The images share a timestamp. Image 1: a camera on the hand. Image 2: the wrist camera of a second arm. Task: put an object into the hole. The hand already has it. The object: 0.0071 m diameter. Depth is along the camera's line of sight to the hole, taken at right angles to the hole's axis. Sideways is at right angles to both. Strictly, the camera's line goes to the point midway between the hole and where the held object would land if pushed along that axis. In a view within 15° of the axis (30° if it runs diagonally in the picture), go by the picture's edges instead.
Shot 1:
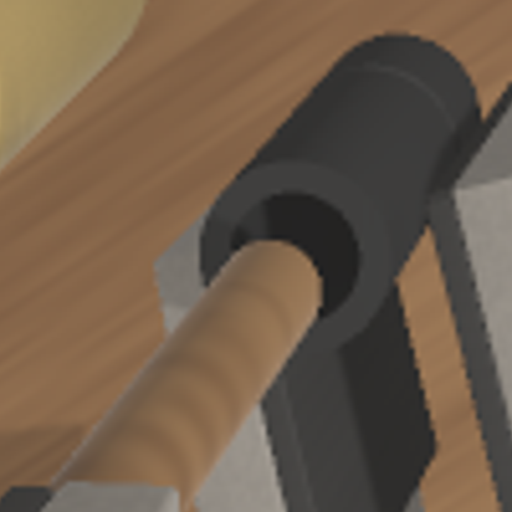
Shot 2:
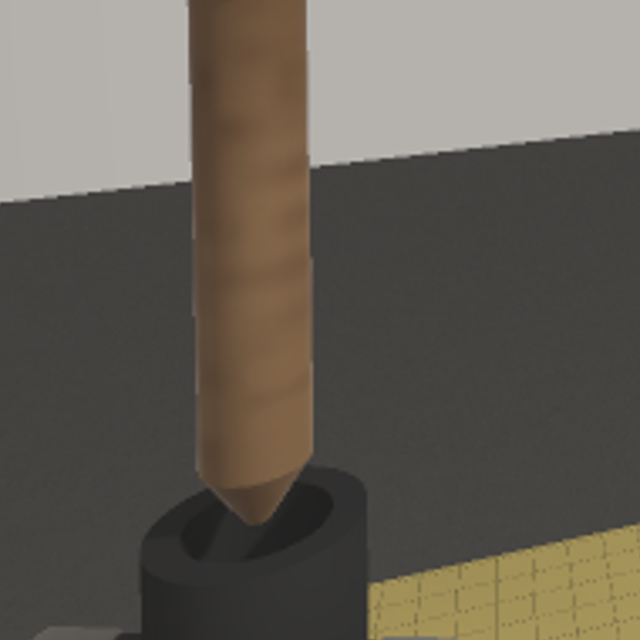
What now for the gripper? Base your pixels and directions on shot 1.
It's lined up and straight, so push it straight in.
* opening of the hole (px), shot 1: [294, 258]
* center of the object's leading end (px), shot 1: [293, 259]
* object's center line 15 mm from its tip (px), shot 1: [201, 384]
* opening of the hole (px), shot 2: [258, 520]
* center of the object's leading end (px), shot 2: [258, 518]
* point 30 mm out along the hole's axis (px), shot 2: [250, 94]
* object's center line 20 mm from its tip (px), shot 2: [252, 236]
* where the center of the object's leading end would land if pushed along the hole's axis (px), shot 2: [258, 520]
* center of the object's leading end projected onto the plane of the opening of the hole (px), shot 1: [294, 258]
